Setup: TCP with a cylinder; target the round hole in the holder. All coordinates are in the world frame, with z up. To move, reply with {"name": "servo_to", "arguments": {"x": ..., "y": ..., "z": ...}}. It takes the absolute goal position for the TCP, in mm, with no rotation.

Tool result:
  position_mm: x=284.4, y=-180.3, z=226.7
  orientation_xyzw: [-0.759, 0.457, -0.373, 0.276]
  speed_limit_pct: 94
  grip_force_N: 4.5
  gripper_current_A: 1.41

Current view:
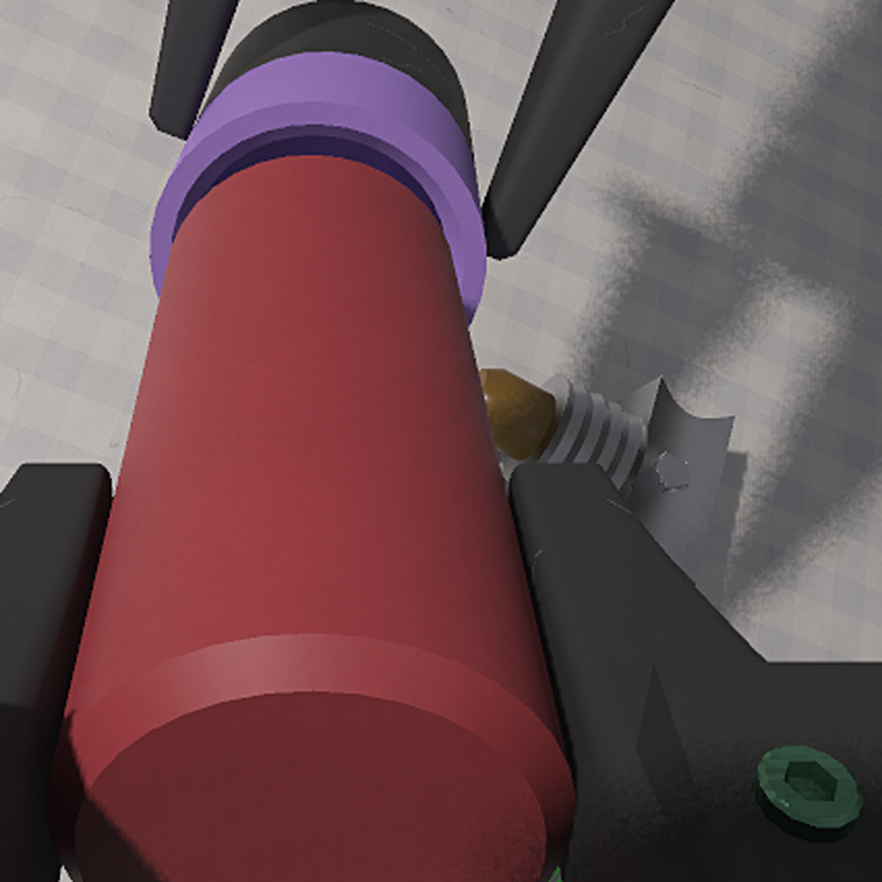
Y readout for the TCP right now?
-180.3
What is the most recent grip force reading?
4.5 N
